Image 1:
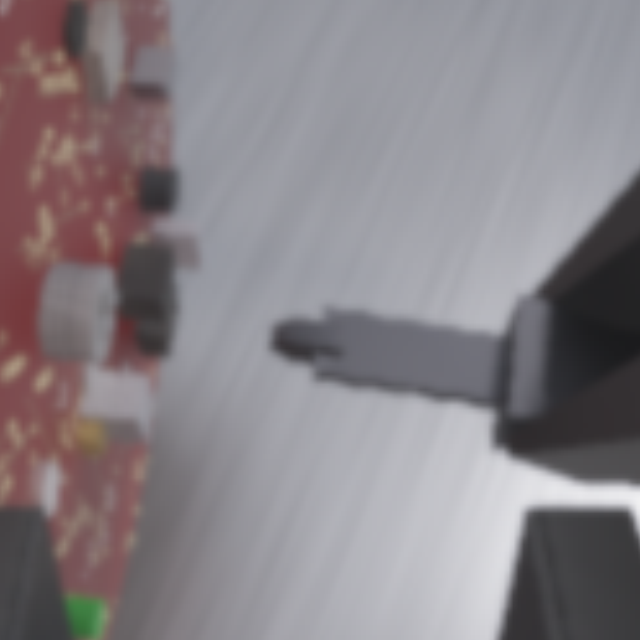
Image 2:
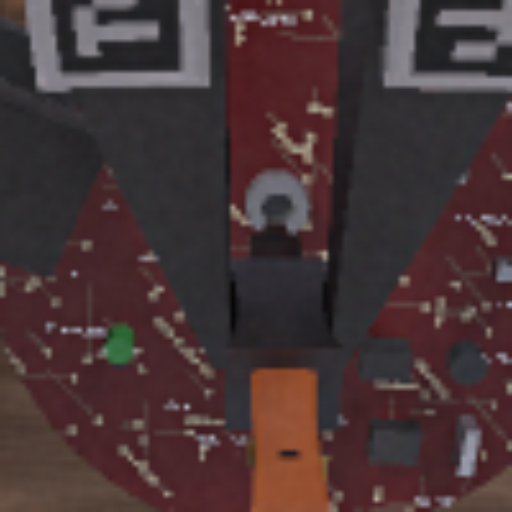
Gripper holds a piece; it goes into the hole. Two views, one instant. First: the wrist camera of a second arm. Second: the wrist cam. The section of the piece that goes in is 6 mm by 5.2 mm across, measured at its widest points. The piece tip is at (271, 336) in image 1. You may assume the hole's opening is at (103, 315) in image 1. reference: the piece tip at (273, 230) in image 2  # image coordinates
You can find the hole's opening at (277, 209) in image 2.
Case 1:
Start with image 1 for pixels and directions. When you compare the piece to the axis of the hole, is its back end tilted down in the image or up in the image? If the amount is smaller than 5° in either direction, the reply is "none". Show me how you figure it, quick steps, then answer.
Tip at (271, 336)
30 mm back along its center line: (524, 376)
If it were straight, that would be at (526, 363)
The difference has a component of 13.5 px down in the image
At about 8.53 px/mm, that's 13.5 / 8.53 = 1.6 mm
Its back end leans asin(1.6 / 30) = 3° that way, so its tip points up in the image
Answer: none

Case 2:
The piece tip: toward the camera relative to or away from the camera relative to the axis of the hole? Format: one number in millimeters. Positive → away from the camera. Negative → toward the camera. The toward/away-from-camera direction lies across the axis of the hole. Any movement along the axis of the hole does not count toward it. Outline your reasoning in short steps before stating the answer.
Image 1: tip at (271, 336), hole at (103, 315)
Image 2: tip at (273, 230), hole at (277, 209)
Let g be the gap along the axis, d the offset away from image 1's camera, and s the offset downward in image 1
s ≈ 0.7 mm
In image 1 it looks 19.6 mm out along the axis: 0.98 g + 0.22 d = 19.6
In image 2 it looks 3.5 mm out along the axis: 0.31 g + 0.92 d + 0.22 s = 3.5
Solving: g = 20.8 mm, d = -3.4 mm
Answer: -3.4

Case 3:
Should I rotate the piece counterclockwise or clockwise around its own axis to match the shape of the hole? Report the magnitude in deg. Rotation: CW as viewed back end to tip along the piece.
Can't tell exactly from this view: somewhere between 39° clockwise and 2° counterclockwise. A closer look or another angle would help.
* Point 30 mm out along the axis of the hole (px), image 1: (350, 338)
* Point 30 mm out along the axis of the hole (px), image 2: (289, 263)
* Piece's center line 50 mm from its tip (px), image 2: (281, 360)
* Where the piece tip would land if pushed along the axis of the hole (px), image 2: (266, 195)
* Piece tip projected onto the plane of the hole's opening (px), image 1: (97, 320)

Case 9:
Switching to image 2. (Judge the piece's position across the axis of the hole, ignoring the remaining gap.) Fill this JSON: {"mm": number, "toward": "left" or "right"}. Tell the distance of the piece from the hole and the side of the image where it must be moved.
{"mm": 1.5, "toward": "right"}

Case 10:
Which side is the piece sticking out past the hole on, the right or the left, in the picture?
left

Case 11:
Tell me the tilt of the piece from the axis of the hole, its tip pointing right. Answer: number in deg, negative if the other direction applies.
3

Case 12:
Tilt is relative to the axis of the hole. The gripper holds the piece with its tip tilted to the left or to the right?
The tip is tilted to the right.

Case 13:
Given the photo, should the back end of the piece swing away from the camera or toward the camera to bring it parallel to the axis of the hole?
Toward
